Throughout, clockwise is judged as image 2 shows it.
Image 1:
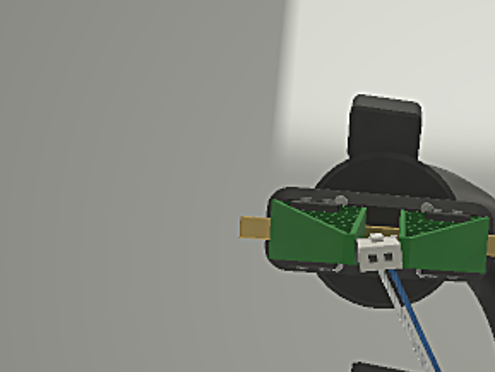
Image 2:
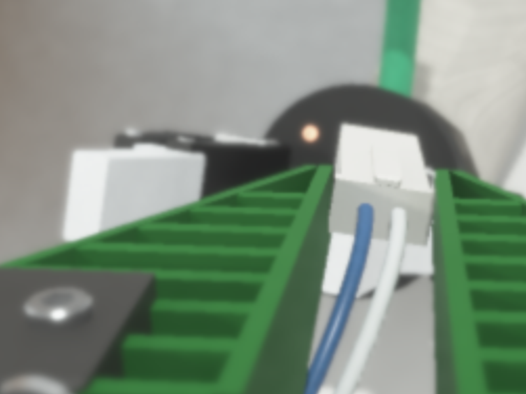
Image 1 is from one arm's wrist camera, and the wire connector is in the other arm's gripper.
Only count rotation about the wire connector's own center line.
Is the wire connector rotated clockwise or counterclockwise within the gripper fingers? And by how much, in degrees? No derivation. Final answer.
9° clockwise
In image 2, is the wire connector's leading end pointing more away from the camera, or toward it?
away
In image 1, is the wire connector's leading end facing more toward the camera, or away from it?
toward
